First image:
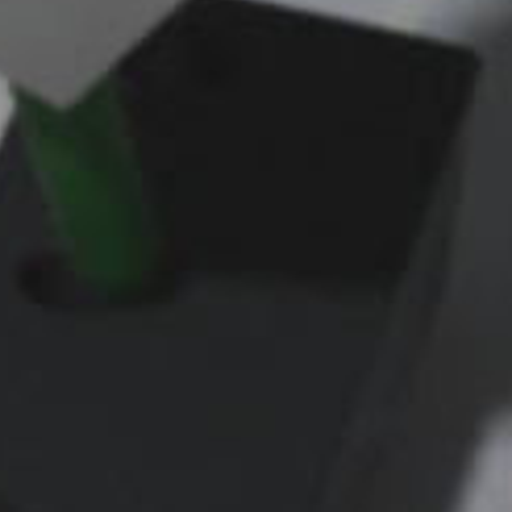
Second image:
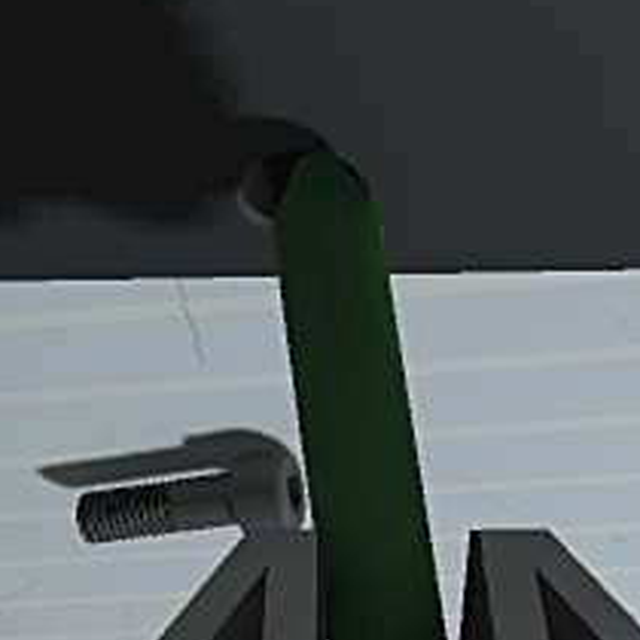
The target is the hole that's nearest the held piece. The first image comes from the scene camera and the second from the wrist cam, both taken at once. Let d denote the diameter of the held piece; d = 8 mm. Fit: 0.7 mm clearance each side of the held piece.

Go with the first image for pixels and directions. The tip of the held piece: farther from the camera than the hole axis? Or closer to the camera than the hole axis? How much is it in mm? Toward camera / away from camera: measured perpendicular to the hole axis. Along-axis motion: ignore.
Closer, 2.1 mm
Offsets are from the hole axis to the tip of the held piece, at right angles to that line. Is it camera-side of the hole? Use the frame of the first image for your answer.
Yes.
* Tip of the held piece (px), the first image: (129, 293)
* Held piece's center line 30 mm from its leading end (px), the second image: (376, 563)
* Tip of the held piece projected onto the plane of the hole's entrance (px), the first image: (128, 299)
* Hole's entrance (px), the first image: (75, 277)
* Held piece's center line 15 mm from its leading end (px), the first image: (84, 158)
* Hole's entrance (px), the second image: (302, 195)
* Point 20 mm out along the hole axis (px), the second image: (298, 419)
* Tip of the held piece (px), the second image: (316, 159)
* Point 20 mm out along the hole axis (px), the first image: (100, 84)
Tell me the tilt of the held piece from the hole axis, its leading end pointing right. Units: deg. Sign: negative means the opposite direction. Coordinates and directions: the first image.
20
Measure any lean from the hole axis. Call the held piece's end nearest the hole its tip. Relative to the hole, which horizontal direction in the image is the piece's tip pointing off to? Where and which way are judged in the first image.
Right
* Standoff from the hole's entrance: 0.6 mm
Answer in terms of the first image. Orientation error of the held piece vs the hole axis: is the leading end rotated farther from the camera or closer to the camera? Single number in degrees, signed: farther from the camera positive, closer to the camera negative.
5
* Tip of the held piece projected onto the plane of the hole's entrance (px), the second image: (316, 153)
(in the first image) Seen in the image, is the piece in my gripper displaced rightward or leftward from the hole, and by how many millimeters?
Rightward, 4.6 mm
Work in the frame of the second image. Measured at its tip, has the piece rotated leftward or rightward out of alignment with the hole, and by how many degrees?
Leftward, 9°
